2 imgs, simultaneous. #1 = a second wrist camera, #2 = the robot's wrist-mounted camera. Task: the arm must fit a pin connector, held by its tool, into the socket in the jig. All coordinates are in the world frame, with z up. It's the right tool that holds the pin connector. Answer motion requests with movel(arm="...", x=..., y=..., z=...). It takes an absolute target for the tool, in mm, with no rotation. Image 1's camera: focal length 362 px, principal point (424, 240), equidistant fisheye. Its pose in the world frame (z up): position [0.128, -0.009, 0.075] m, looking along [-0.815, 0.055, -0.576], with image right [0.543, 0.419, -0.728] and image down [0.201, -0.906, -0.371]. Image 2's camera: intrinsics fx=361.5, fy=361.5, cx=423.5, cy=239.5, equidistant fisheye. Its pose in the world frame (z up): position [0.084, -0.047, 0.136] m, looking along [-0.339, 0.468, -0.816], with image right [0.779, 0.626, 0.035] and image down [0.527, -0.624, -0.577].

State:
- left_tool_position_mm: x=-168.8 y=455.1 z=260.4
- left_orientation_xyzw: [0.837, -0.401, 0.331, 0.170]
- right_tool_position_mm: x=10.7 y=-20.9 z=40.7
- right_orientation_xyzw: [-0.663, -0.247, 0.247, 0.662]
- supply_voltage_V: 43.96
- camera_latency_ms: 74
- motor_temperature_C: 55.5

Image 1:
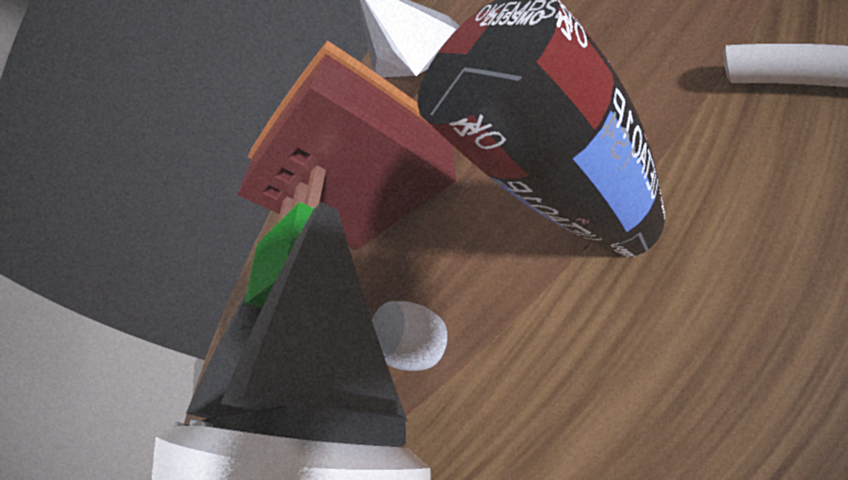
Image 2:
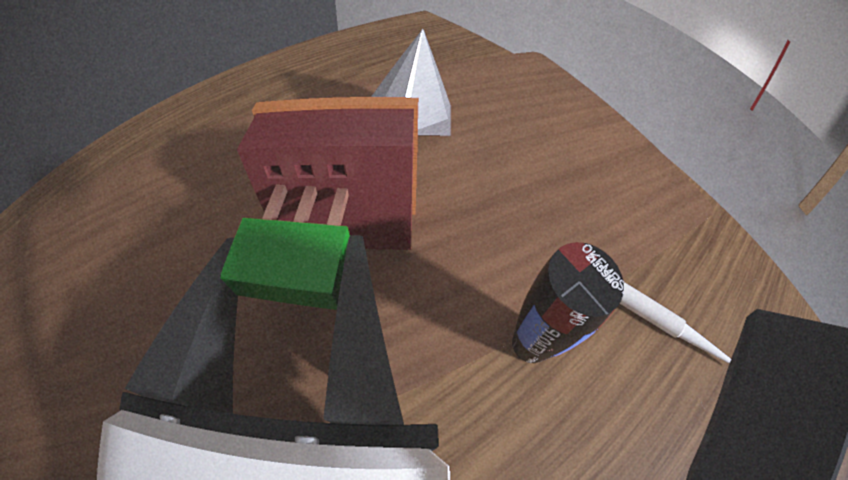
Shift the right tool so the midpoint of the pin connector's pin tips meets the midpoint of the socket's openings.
movel(arm="right", x=7.9, y=-20.2, z=47.7)
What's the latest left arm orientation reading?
[0.837, -0.401, 0.331, 0.170]
